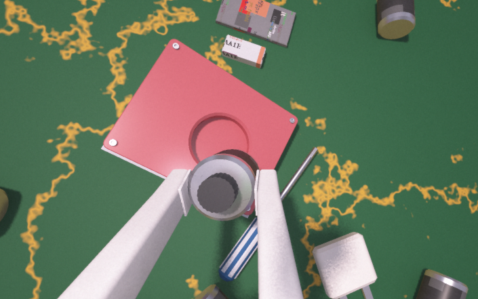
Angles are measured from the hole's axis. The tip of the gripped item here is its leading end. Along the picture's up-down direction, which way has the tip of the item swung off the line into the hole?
Upward
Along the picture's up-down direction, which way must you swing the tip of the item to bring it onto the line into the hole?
Downward
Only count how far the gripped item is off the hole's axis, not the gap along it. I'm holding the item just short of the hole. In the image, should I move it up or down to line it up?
up
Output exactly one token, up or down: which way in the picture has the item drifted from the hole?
down
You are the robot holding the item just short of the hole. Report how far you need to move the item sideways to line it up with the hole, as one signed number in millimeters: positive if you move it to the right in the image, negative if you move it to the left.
-3.2 mm
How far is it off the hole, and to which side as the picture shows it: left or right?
3.2 mm to the right
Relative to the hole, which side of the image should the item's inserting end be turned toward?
Left
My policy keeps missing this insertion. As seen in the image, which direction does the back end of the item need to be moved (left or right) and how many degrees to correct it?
Right, 19 degrees
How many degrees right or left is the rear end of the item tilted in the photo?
19° left.
